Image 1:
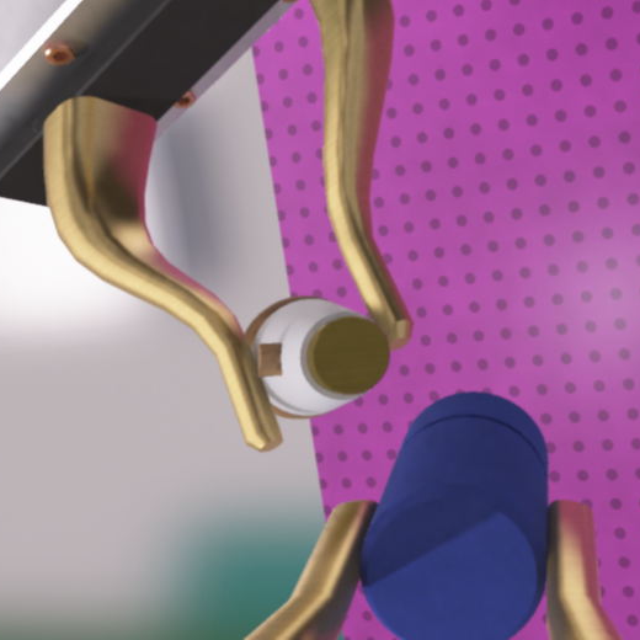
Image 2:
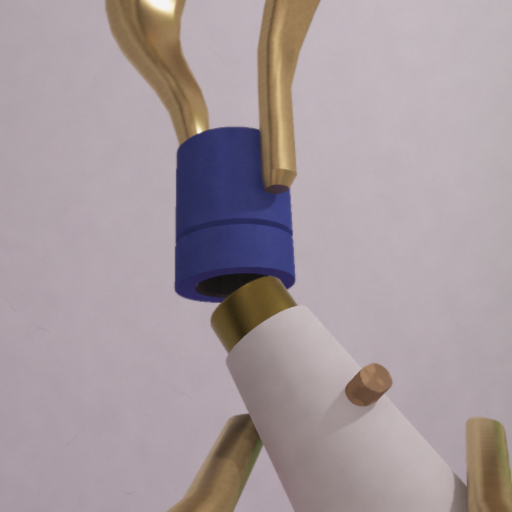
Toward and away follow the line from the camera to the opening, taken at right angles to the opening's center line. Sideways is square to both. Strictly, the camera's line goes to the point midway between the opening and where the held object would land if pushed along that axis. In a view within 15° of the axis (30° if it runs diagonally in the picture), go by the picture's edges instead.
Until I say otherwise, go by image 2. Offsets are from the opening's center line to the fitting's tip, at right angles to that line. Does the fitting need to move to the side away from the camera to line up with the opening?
Yes
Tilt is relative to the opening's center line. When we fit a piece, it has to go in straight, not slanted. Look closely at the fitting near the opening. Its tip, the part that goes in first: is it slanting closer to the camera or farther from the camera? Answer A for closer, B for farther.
B
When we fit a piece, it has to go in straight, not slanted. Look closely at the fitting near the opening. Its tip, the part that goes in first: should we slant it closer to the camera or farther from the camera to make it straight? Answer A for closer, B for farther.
A
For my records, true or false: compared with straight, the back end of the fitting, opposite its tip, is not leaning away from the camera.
True
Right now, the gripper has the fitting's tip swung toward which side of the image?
Left
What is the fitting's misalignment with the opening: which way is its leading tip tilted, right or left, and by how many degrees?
Left, 28 degrees
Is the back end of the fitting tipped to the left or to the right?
right
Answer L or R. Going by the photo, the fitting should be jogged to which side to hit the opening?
L
